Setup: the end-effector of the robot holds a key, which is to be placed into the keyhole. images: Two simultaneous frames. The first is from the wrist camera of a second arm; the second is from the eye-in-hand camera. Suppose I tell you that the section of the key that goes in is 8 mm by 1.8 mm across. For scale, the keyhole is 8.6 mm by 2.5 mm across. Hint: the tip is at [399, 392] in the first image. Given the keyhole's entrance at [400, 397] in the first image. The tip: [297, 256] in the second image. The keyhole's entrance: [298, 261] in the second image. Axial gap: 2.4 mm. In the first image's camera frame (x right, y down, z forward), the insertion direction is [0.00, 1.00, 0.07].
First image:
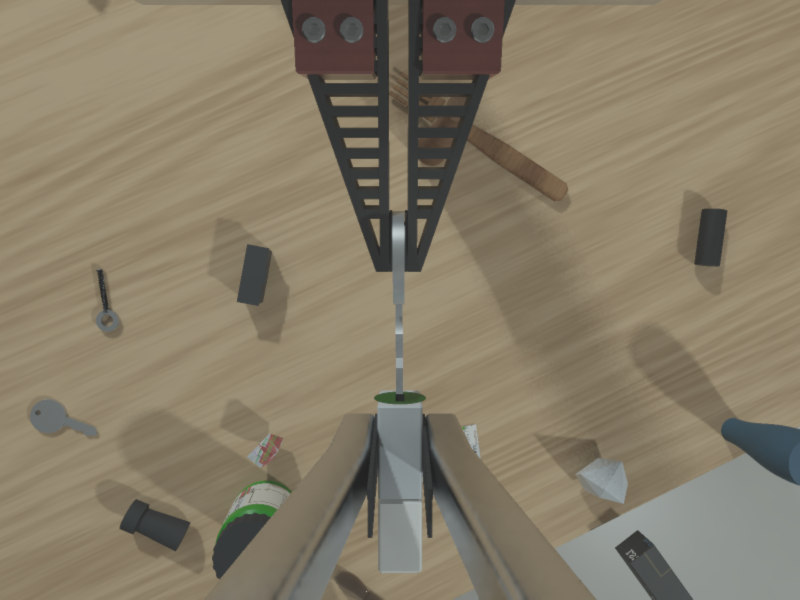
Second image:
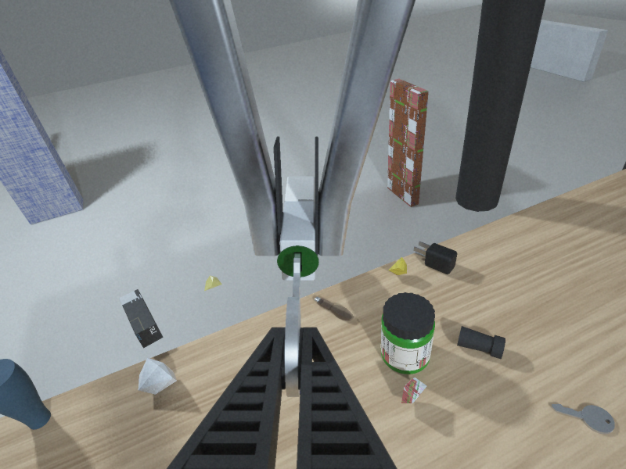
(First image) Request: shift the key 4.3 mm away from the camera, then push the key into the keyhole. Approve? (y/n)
Yes. It's already straight, so go ahead.
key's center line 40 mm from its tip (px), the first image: [398, 237]
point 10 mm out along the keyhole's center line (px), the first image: [400, 360]
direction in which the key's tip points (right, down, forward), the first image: [0.01, 1.00, 0.08]
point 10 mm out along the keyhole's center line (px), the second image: [296, 282]
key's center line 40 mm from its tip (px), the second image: [293, 363]
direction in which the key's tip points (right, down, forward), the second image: [-0.01, -0.60, 0.80]
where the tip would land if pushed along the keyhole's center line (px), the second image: [297, 251]
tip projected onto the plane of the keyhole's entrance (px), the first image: [399, 401]
